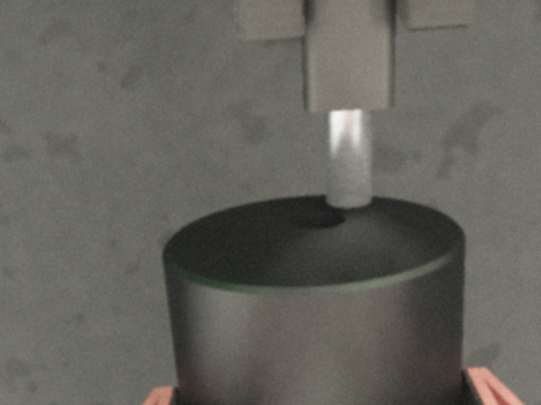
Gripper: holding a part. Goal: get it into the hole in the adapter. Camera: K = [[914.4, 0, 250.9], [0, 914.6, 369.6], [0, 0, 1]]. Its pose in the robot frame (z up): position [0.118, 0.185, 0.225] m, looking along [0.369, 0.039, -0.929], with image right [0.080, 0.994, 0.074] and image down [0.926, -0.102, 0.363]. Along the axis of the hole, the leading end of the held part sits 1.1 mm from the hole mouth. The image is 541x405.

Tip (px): (348, 200)
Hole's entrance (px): (318, 221)
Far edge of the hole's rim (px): (318, 213)
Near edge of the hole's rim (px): (318, 229)
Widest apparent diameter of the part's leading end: 45 px
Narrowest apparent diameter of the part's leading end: 14 px
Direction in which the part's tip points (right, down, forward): [0.06, 0.88, 0.47]
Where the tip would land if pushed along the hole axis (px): (348, 208)
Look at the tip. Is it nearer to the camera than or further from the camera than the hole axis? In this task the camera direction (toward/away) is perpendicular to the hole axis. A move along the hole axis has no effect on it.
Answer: Further
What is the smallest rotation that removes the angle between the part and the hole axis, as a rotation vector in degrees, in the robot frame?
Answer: [0, -2, 1]
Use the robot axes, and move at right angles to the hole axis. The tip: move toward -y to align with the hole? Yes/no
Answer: Yes
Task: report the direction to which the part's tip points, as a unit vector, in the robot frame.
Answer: [0.99, -0.01, -0.11]
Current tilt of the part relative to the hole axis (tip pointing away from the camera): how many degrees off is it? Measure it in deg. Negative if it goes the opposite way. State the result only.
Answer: 2
